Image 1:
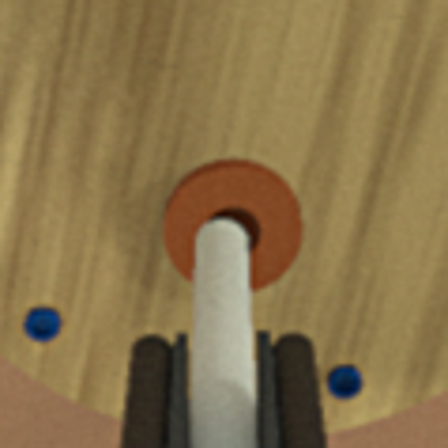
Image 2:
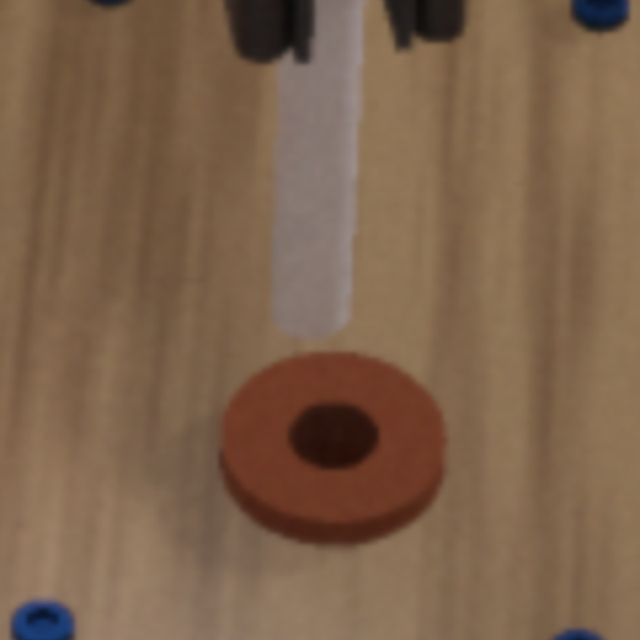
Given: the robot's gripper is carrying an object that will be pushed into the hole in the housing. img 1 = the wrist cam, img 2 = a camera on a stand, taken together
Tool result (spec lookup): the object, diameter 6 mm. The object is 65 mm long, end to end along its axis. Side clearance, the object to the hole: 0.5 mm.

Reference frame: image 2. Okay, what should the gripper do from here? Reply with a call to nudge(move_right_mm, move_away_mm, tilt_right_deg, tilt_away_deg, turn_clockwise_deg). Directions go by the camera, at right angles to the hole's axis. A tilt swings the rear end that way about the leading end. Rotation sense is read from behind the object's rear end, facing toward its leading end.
nudge(2.2, -3.2, 0, 0, 0)
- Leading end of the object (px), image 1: (221, 243)
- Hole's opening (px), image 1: (233, 232)
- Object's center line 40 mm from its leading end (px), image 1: (223, 434)
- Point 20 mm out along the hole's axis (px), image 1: (235, 308)
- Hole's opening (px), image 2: (333, 435)
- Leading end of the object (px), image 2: (310, 310)
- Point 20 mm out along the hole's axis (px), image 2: (341, 258)
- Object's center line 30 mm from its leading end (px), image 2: (321, 27)
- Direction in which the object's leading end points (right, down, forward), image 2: [0.00, 0.59, 0.80]
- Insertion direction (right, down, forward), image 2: [0.00, 0.59, 0.80]
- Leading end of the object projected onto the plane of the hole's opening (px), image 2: (306, 403)
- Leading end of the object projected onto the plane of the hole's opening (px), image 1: (220, 206)
